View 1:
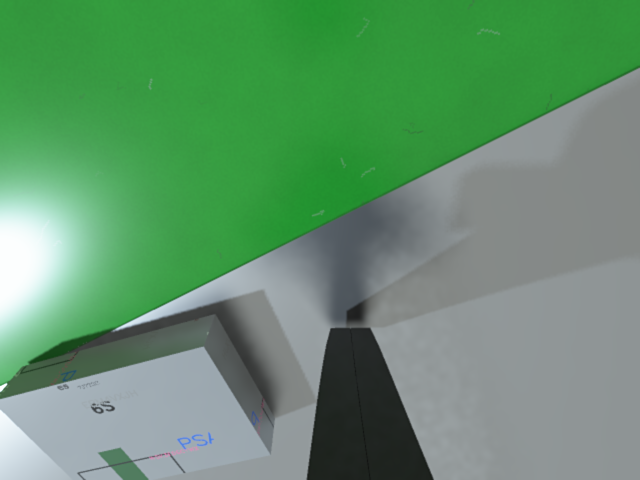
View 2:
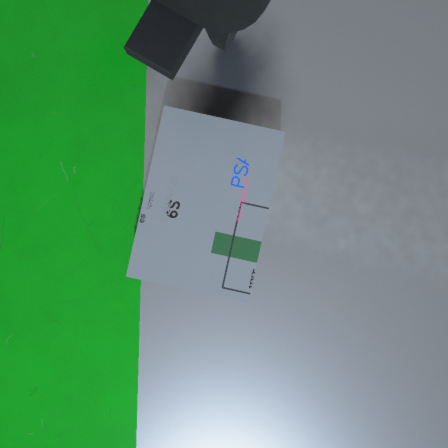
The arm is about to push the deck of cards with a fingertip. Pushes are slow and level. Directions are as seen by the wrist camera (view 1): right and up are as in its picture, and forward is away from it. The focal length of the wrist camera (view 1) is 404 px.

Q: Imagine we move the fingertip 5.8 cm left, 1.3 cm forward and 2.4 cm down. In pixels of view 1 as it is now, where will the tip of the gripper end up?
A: (203, 386)

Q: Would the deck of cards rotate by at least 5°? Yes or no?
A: No
